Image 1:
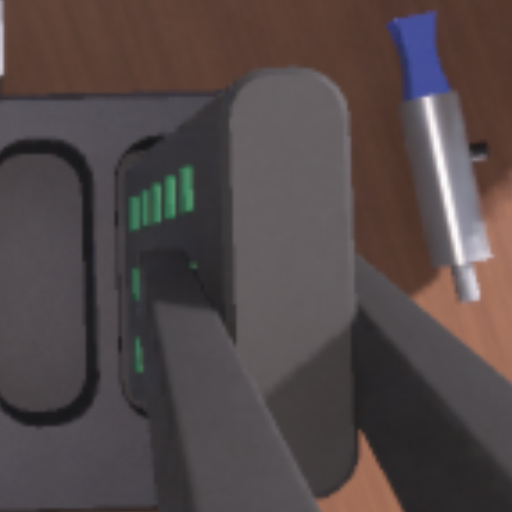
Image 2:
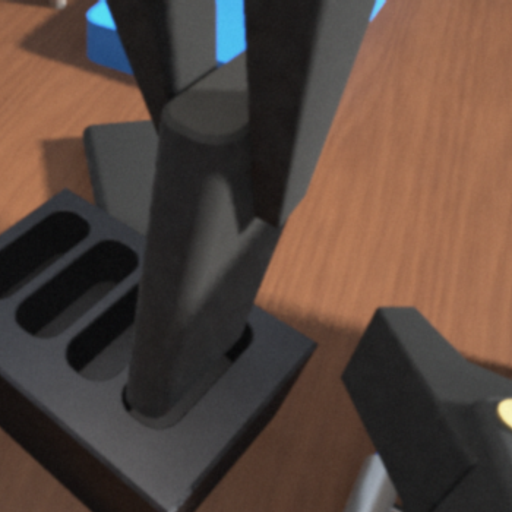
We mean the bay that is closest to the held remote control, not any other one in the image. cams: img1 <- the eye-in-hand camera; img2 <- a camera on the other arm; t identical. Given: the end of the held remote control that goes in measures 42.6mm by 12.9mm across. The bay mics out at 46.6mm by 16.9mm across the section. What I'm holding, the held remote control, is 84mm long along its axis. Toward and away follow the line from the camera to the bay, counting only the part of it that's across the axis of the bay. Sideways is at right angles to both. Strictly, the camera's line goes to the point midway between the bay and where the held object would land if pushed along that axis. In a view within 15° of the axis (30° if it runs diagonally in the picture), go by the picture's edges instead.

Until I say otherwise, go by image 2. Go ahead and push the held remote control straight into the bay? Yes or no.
Yes. It's lined up and straight, so slide it straight in.
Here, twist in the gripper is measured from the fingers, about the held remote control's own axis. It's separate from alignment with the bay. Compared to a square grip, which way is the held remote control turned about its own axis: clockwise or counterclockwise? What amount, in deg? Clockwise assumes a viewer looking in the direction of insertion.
0°
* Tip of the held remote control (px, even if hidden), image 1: [164, 283]
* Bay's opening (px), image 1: [170, 278]
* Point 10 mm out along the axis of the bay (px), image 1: [180, 278]
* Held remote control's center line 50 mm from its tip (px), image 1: [223, 283]
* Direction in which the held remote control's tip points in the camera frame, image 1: [-0.03, 0.03, 1.00]
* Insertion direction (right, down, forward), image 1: [-0.03, 0.03, 1.00]
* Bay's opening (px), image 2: [189, 363]
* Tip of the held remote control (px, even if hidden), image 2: [185, 362]
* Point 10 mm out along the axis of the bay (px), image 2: [195, 342]
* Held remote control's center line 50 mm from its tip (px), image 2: [222, 230]
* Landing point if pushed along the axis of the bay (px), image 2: [185, 362]
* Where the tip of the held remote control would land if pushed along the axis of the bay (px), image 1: [164, 283]
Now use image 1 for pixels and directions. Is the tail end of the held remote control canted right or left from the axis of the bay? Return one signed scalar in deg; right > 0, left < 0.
0
